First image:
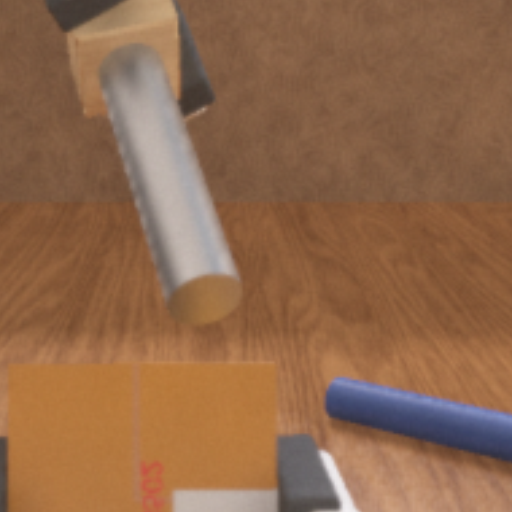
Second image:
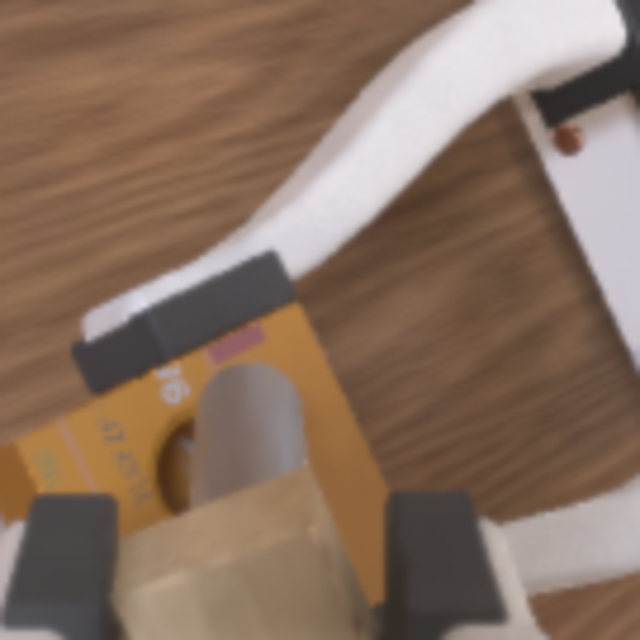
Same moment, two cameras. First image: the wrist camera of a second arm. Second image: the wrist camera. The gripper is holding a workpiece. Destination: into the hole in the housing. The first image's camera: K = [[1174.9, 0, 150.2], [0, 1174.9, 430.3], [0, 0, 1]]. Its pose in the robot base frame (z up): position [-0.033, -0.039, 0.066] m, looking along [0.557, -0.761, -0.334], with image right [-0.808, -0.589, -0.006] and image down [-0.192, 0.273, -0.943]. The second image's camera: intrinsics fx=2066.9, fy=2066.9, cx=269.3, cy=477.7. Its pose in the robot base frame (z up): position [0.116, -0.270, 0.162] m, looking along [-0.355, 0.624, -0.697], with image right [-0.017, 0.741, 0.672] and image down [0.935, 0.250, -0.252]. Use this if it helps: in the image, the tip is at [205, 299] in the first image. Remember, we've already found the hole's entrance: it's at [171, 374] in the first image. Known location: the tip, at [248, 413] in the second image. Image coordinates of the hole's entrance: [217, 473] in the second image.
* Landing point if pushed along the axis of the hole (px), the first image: [206, 372]
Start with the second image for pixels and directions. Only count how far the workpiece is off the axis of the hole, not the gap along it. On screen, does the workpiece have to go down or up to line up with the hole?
Down
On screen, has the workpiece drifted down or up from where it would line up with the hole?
Up
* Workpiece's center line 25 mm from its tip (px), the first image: [159, 159]
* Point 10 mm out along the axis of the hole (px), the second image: [259, 461]
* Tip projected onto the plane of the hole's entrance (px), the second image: [211, 425]
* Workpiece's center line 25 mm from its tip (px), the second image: [250, 505]
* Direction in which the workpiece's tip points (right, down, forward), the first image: [0.22, 0.81, -0.54]
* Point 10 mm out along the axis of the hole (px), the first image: [170, 293]
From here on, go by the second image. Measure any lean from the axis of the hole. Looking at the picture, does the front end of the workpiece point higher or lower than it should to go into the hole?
higher
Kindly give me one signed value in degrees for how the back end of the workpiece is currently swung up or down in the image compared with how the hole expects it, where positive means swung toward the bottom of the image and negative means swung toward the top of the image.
+17°
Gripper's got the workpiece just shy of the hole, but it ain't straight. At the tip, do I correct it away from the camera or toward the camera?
Toward
